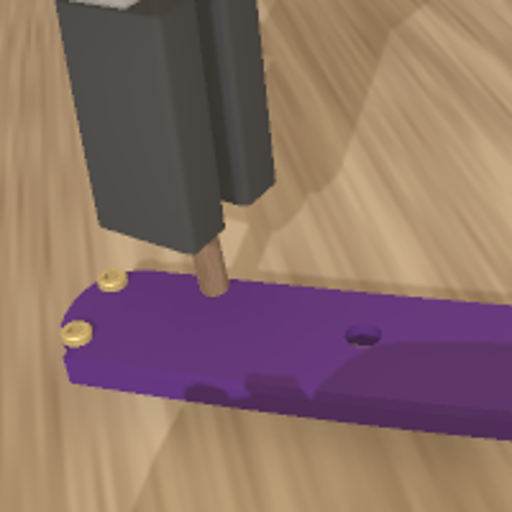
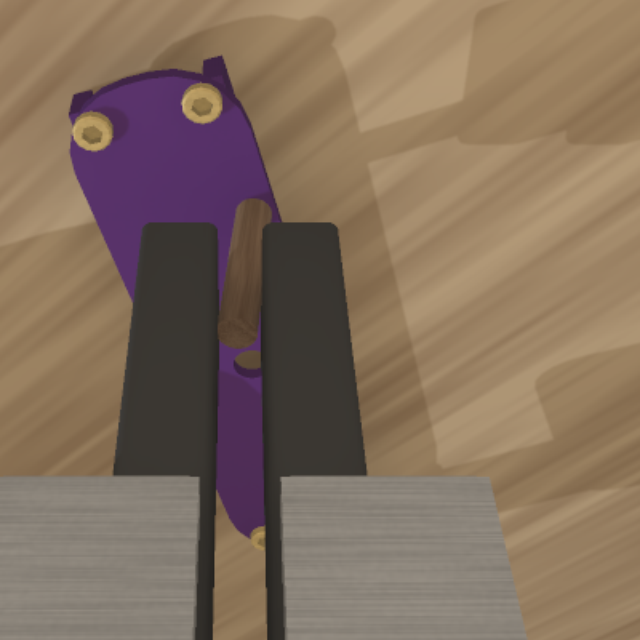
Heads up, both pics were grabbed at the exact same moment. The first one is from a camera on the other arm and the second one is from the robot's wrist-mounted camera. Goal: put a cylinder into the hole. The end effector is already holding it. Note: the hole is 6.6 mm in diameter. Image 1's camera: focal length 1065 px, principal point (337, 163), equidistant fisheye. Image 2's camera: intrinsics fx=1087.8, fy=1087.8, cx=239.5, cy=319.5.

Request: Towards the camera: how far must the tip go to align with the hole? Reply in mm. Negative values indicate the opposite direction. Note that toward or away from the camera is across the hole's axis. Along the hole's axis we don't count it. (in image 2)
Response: -32.2

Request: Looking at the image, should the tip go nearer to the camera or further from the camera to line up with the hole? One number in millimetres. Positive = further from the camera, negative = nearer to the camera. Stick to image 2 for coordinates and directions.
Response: +32.2

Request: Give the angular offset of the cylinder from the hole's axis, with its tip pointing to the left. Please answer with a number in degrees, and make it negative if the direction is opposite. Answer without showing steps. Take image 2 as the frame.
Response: -5.2

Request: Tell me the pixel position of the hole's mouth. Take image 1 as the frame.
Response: (363, 335)

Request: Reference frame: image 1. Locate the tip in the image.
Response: (214, 286)

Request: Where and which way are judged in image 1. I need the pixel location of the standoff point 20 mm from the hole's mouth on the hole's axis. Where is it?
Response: (357, 242)

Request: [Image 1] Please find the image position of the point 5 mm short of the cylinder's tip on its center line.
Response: (210, 266)

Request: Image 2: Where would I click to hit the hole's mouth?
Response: (252, 364)

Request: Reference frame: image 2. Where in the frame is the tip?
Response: (253, 213)

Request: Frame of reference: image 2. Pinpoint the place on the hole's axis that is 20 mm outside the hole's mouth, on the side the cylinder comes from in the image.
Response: (253, 447)

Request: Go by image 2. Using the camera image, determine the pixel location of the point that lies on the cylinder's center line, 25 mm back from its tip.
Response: (239, 315)

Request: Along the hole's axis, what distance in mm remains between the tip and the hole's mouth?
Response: 0.4 mm

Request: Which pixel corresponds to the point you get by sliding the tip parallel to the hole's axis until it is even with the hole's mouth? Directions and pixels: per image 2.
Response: (253, 212)

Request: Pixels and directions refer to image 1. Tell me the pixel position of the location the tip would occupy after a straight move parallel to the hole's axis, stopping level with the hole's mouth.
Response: (215, 288)

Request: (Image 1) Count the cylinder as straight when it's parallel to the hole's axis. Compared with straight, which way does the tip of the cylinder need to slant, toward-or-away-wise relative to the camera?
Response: Toward the camera

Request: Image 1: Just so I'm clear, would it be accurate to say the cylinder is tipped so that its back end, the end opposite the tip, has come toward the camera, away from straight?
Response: Yes
